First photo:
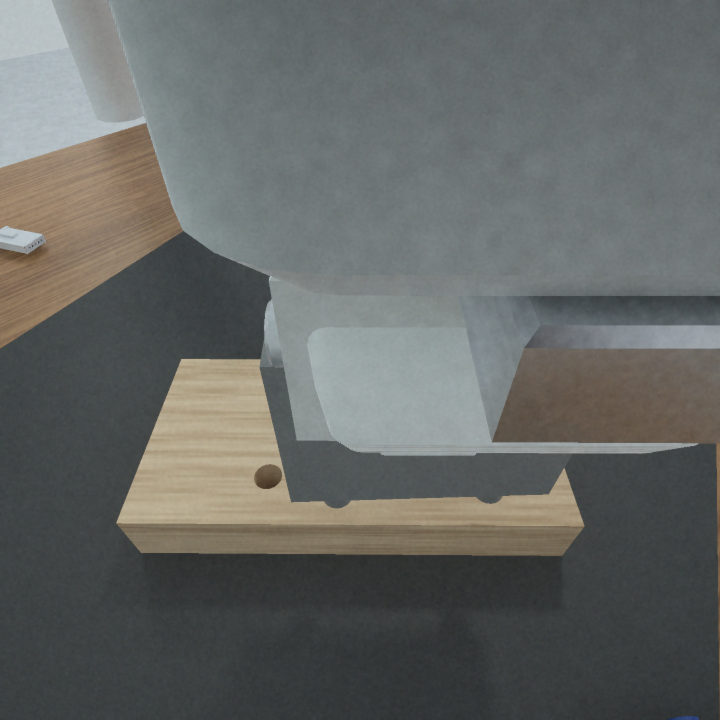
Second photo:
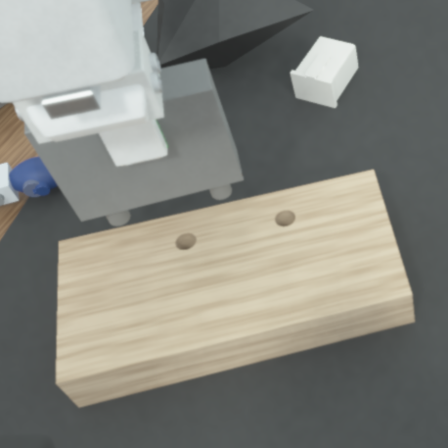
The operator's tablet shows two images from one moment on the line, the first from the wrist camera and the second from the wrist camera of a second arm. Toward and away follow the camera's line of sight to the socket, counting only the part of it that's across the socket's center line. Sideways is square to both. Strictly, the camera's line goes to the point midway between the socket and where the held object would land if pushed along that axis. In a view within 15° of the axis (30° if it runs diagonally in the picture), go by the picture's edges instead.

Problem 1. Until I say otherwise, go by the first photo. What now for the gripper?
Turn the grasped block 2° clockwise, as seen from its upper end. Move the grasped block 20.6 mm to the left and 9.5 mm away from the viewer. Then push it straight in.
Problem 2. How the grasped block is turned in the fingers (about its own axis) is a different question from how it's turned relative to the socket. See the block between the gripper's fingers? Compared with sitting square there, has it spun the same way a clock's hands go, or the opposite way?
It has spun the opposite way to a clock's hands, by 2°.
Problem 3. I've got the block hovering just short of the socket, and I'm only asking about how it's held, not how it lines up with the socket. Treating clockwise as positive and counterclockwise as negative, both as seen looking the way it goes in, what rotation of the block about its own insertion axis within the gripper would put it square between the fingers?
2°
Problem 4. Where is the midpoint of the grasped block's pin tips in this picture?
(412, 492)
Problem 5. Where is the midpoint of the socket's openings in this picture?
(334, 476)
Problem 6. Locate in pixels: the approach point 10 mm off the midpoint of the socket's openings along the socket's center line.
(333, 457)
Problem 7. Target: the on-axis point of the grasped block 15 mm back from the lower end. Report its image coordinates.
(417, 460)
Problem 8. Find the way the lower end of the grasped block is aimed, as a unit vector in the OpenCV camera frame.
[0.01, 0.70, 0.71]
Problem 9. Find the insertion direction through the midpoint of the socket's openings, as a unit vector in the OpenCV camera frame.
[0.01, 0.70, 0.71]
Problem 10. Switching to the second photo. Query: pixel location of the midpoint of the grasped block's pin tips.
(171, 205)
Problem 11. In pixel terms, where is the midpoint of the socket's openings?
(235, 229)
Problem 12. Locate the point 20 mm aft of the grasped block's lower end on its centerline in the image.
(154, 169)
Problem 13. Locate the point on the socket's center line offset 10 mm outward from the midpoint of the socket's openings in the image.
(229, 213)
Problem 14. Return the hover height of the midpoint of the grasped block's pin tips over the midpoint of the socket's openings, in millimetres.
9.7 mm
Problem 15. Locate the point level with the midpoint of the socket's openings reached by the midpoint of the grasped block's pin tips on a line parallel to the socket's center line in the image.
(179, 221)
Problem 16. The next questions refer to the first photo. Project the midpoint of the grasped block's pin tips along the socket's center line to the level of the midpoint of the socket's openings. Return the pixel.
(409, 511)
